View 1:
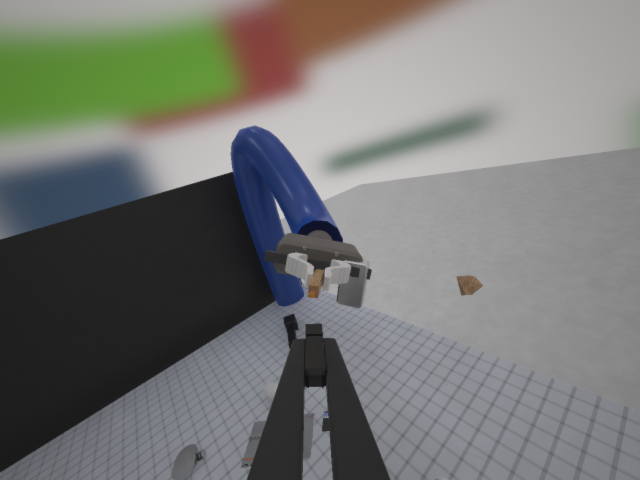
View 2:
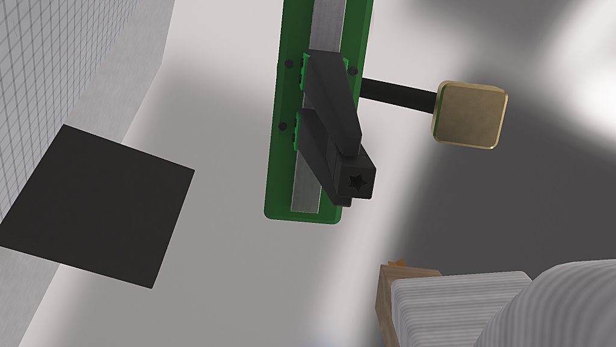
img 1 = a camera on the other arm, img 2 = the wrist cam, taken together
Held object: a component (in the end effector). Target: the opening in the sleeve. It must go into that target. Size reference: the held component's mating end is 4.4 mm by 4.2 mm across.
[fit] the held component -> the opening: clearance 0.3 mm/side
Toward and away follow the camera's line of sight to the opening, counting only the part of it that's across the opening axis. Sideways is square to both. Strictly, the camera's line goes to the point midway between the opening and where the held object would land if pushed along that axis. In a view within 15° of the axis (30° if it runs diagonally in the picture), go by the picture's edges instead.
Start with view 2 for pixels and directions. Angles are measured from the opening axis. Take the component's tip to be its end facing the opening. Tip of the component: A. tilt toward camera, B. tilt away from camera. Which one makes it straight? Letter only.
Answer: A

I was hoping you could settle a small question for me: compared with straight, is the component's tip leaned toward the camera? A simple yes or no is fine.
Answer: No

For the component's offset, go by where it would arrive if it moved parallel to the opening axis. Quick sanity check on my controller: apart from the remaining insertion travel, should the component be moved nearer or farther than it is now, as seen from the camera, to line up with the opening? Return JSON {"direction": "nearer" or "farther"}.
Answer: {"direction": "nearer"}
